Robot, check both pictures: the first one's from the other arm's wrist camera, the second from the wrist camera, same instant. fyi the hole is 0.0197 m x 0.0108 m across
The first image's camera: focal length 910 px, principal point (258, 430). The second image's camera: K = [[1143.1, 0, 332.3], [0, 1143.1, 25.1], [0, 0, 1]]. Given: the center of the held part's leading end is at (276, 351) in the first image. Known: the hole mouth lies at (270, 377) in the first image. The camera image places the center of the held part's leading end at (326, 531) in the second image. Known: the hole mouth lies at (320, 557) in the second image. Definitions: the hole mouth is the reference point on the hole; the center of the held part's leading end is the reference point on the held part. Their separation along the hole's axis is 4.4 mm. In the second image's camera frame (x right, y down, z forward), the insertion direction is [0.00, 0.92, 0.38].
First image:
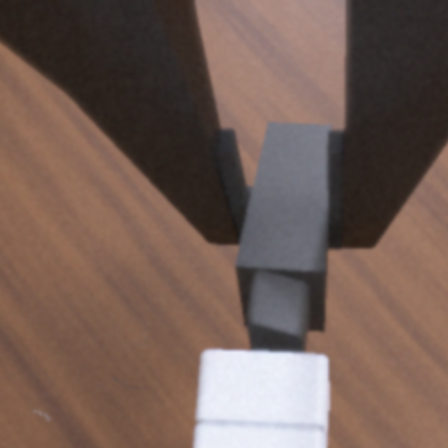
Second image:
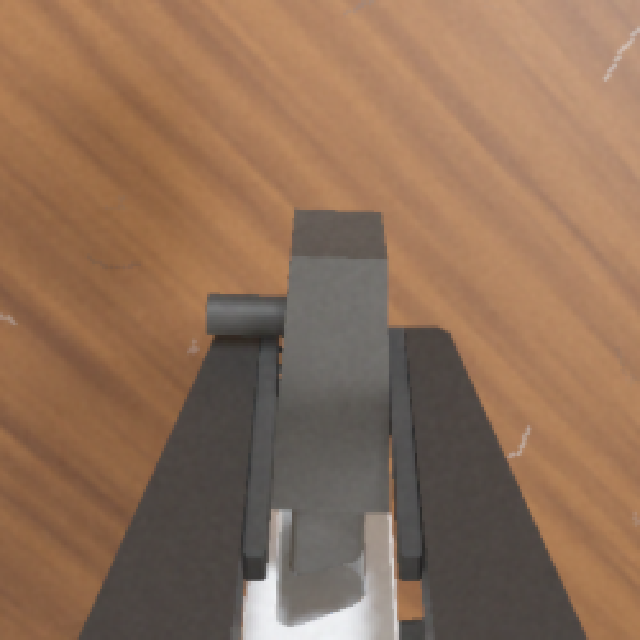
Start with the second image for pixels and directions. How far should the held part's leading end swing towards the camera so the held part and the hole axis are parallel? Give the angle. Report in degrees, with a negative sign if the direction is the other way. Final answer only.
-11

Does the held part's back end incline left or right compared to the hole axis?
right

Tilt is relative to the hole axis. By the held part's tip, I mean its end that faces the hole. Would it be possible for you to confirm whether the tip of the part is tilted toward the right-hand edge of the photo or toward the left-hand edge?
It is tilted toward the left-hand edge.

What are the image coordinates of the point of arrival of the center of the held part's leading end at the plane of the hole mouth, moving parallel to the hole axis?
(326, 558)

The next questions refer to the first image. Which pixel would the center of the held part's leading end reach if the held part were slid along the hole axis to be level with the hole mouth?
(274, 378)

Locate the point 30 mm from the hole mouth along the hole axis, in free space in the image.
(281, 202)

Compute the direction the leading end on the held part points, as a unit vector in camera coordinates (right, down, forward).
[-0.12, 0.91, -0.39]

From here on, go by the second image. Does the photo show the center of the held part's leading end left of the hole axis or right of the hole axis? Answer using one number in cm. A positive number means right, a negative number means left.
0.07

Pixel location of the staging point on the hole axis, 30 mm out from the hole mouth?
(319, 365)

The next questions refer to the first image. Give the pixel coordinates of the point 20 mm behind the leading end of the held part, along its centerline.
(289, 245)

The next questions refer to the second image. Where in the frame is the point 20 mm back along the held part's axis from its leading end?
(332, 384)

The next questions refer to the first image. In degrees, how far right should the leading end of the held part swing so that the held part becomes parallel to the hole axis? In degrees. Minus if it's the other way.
3

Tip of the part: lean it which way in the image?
Right
